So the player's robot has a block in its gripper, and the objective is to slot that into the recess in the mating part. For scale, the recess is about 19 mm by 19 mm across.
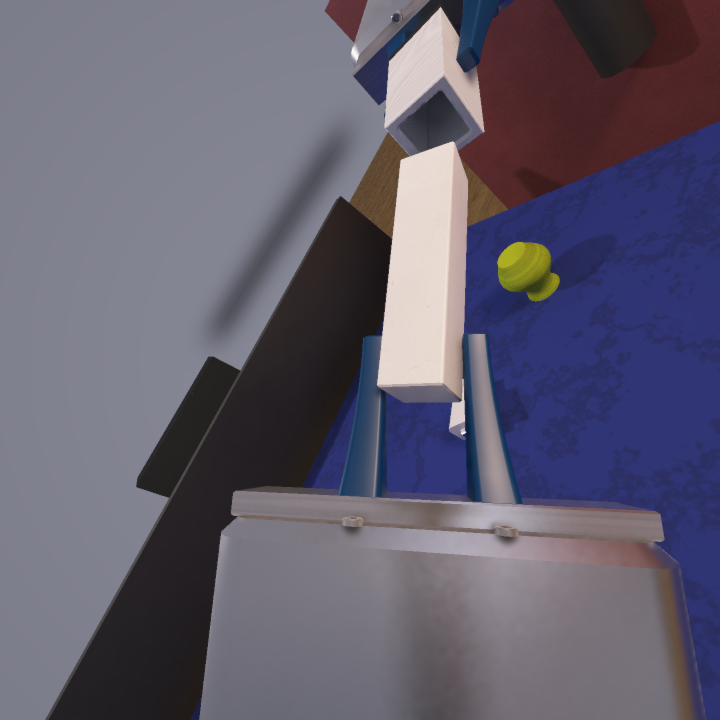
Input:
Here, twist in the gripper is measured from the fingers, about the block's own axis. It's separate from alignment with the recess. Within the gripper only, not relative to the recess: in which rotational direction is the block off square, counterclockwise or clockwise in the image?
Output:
Counterclockwise
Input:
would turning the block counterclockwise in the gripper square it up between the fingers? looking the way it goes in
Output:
no
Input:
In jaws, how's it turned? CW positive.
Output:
-19.7°
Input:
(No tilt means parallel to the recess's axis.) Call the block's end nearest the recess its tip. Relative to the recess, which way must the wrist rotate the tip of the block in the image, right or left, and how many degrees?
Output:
Left, 4.0 degrees
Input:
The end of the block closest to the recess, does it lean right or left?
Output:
It leans right.
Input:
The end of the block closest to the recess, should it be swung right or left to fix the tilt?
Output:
It should be swung left.
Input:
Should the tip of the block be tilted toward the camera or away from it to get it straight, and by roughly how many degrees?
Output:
Away from the camera, 7.1°
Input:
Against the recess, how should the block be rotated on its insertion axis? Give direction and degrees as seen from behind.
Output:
Anticlockwise 16.6°
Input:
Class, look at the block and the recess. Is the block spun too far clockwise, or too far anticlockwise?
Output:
clockwise
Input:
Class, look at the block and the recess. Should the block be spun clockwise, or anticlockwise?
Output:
anticlockwise
